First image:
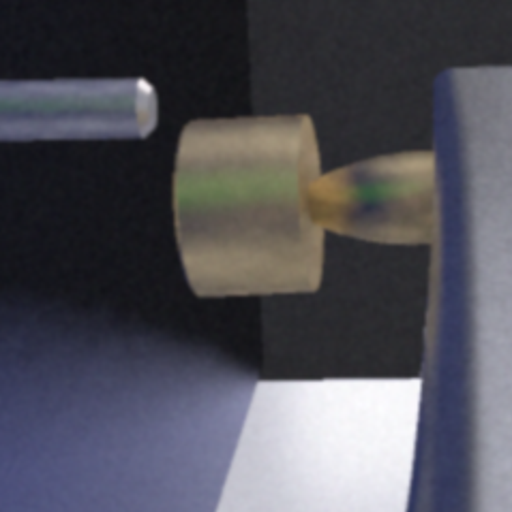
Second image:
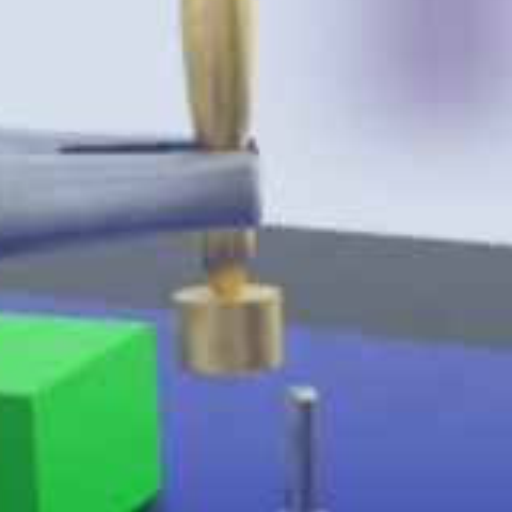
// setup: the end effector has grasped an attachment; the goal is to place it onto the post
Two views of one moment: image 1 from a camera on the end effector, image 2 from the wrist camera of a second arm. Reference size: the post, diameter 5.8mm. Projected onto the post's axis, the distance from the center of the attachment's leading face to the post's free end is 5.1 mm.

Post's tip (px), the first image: [152, 108]
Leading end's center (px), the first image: [195, 208]
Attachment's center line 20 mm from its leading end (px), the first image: [408, 198]
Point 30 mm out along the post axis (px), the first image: [457, 103]
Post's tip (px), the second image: [300, 388]
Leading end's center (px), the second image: [229, 363]
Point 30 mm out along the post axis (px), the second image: [297, 198]
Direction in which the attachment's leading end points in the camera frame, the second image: [0.04, 0.96, 0.27]
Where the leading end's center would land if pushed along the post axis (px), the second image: [230, 395]
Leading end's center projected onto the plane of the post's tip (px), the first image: [140, 209]
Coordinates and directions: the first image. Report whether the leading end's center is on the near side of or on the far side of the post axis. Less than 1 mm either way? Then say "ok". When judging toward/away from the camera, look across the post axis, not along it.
Near side
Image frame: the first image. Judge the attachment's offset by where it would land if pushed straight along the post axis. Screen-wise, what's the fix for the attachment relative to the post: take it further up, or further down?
Take it further up on the screen.
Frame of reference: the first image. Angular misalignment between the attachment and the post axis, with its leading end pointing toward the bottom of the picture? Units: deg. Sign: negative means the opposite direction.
2.1
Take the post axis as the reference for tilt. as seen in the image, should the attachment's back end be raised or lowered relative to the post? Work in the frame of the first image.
it should be lowered.
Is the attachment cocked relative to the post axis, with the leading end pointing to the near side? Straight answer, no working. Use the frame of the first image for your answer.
No
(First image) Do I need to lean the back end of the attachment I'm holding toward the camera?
No.
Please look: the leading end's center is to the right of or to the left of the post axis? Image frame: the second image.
Left
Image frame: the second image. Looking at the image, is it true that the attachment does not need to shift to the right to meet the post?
No
